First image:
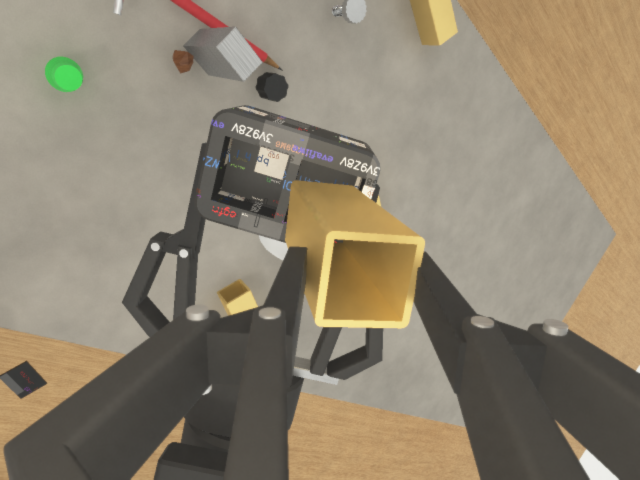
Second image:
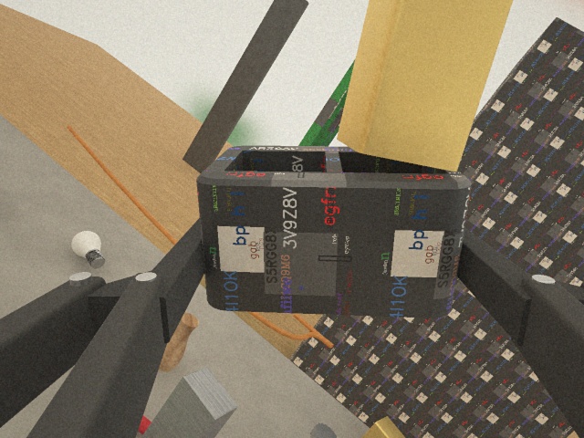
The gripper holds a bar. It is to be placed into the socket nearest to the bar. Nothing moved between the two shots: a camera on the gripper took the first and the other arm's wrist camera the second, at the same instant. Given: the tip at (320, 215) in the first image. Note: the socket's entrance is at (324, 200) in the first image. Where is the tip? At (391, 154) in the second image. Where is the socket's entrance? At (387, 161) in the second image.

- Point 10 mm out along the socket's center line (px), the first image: (323, 206)
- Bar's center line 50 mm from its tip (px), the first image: (346, 251)
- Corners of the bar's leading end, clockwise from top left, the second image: (335, 138), (417, 154), (459, 172), (358, 152)
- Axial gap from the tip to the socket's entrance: 3.7 mm
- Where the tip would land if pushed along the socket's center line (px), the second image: (390, 165)
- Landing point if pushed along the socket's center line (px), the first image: (320, 212)

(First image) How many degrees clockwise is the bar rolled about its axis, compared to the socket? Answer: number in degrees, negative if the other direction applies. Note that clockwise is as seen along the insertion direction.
-10

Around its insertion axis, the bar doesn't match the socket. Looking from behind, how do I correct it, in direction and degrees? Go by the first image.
Clockwise by 10°

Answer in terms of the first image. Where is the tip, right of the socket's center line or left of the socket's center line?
Left

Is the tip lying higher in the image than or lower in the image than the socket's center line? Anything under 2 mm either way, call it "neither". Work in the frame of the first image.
Lower

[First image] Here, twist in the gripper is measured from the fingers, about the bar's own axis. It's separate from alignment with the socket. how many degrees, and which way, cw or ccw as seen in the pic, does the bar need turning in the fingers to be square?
5° ccw

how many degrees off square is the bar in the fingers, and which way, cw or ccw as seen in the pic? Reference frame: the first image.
5° cw

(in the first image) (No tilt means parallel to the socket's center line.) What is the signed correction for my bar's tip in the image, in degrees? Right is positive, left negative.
12°

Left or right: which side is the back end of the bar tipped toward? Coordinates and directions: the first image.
Right

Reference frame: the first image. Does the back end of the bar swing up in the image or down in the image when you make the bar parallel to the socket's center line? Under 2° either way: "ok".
ok

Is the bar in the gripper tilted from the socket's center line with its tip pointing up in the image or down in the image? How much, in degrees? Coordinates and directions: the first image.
Down, 1°

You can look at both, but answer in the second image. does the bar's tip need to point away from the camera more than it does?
yes

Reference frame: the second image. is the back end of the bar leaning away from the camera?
yes
